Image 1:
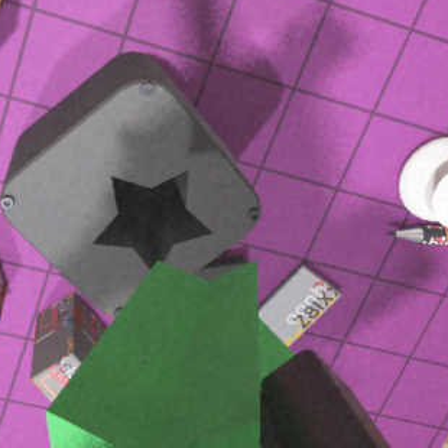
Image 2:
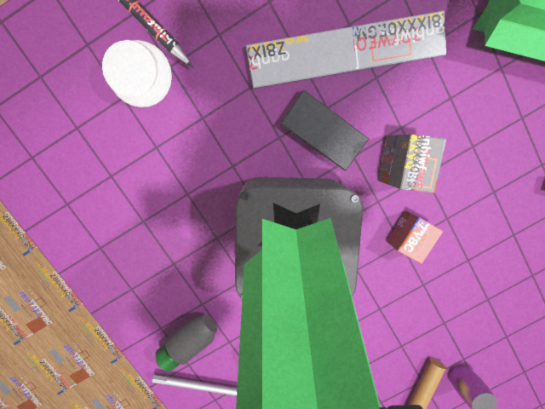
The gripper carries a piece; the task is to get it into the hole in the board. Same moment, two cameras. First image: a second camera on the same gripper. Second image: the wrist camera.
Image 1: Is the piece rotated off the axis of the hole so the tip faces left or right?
Right

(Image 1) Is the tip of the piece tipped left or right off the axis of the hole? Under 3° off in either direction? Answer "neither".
Right

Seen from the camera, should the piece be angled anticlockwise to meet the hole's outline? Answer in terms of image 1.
No

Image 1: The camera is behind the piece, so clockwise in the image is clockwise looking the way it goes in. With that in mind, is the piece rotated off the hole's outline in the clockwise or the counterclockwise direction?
It's rotated off in the counterclockwise direction.

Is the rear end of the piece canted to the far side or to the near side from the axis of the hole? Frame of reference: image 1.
Near side

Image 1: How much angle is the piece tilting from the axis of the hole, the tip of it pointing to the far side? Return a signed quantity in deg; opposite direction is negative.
23

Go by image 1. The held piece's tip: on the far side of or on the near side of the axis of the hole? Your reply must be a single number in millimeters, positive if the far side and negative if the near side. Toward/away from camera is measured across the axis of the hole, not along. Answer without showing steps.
5
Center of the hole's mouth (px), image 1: [152, 220]
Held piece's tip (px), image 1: [211, 328]
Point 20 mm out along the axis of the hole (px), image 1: [160, 253]
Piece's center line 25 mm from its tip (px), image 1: [202, 368]
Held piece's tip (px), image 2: [294, 252]
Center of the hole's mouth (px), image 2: [295, 234]
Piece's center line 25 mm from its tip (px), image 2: [300, 305]
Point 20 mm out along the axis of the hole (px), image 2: [299, 245]
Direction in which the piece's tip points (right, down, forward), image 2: [-0.03, -0.61, 0.79]
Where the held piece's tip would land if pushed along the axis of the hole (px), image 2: [286, 221]
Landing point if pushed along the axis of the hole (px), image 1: [178, 226]

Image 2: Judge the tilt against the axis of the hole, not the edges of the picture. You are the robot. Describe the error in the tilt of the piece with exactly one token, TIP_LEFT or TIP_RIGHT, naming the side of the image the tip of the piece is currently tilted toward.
TIP_RIGHT

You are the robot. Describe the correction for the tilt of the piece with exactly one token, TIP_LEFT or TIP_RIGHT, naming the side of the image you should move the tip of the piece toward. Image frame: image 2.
TIP_LEFT

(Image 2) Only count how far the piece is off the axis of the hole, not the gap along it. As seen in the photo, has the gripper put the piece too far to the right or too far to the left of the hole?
It has put it too far to the left.

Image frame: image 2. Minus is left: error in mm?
-3 mm
